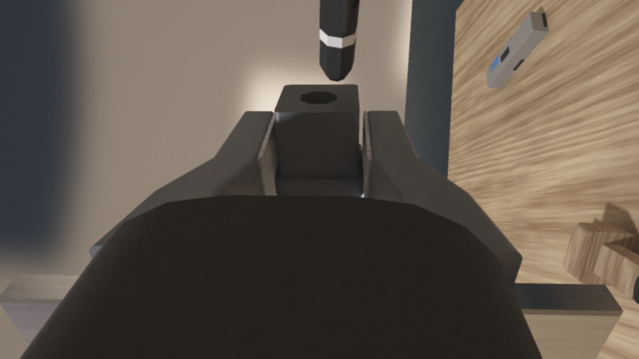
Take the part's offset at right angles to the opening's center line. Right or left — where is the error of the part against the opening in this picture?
Right

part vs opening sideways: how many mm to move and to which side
4.6 mm, left

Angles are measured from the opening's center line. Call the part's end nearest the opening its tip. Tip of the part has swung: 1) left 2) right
1

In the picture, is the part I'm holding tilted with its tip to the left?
Yes

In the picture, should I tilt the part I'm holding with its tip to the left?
No

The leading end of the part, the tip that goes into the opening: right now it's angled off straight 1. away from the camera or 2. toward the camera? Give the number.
1

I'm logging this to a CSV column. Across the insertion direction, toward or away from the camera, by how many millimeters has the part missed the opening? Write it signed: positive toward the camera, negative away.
-2.4
